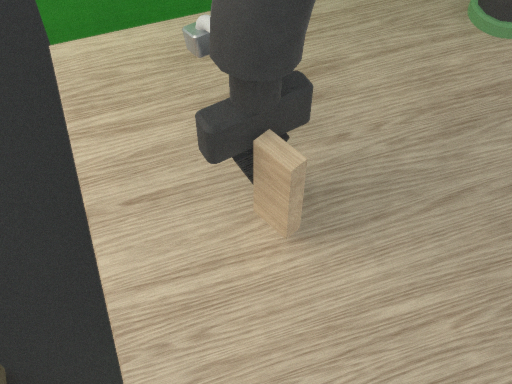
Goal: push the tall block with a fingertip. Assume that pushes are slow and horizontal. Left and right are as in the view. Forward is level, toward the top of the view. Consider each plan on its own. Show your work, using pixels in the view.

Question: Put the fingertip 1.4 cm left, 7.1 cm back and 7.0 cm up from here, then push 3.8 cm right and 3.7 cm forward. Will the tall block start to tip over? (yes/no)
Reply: Center of mass: (278, 187)
Path: (239, 198) to (281, 165)
The push is 8.5 cm up, and the edge of the base is 1.0 cm past the center of mass.
Tipping takes table friction over about 0.1, and most tables have more.
Answer: yes

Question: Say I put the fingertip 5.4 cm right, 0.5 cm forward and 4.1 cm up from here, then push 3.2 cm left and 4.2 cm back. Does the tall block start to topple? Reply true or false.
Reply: Center of mass: (278, 187)
Path: (310, 152) to (278, 186)
The push is 5.6 cm up, and the edge of the base is 1.0 cm past the center of mass.
Tipping takes table friction over about 0.2, and most tables have more.
Answer: true
